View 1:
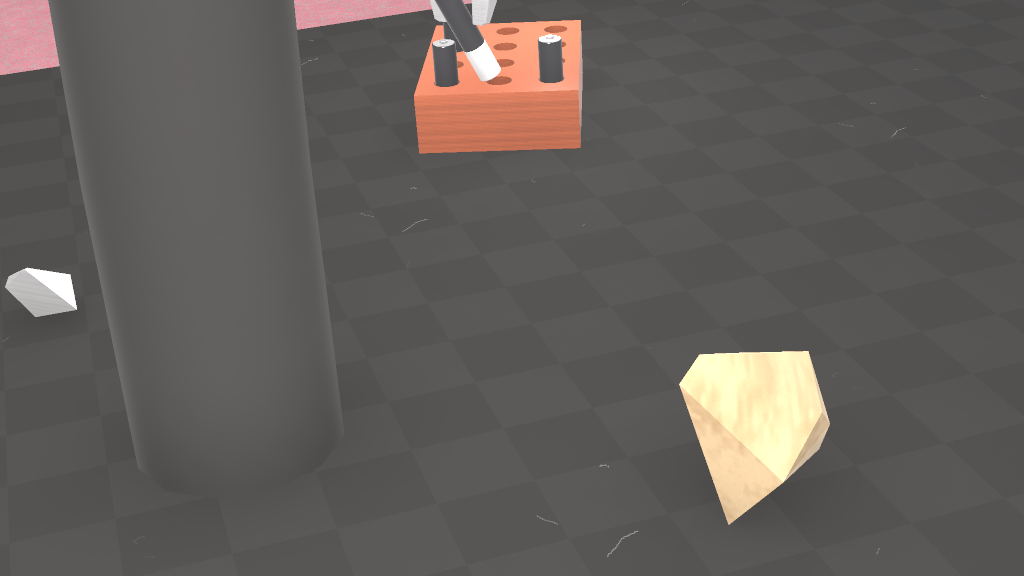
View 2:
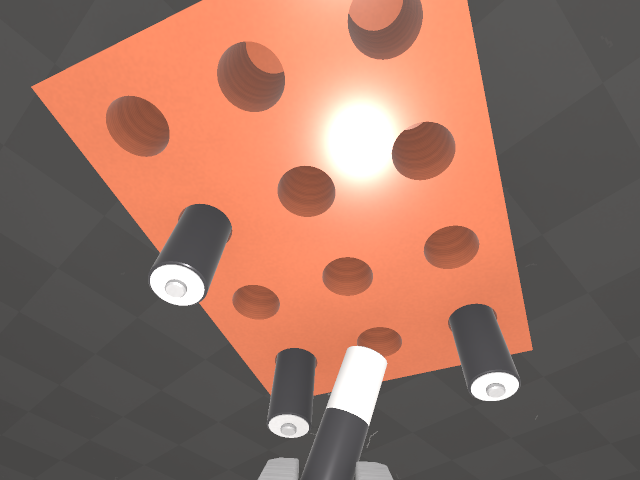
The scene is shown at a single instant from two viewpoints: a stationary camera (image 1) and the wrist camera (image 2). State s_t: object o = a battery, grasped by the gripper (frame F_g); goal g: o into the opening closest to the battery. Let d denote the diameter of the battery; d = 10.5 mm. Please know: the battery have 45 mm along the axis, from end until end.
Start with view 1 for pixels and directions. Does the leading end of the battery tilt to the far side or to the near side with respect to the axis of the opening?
far side
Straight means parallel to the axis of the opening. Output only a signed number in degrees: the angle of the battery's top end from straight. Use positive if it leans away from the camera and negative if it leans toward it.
-6
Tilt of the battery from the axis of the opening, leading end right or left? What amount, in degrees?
24° right
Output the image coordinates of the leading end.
x=490, y=74
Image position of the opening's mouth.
x=499, y=80
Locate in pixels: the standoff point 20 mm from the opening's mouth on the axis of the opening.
x=496, y=37
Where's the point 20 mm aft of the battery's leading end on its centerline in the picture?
x=469, y=37
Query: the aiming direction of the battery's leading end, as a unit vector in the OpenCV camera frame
[0.45, 0.73, 0.51]
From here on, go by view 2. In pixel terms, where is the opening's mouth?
x=379, y=342
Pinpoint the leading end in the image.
x=367, y=355
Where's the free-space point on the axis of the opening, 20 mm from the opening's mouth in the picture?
x=385, y=415
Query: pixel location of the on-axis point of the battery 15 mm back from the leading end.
x=348, y=414
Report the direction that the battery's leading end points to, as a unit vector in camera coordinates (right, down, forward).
[0.36, -0.74, 0.57]
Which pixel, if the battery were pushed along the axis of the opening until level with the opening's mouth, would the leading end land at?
x=366, y=346
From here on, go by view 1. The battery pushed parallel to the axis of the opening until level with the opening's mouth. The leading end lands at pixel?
x=491, y=81
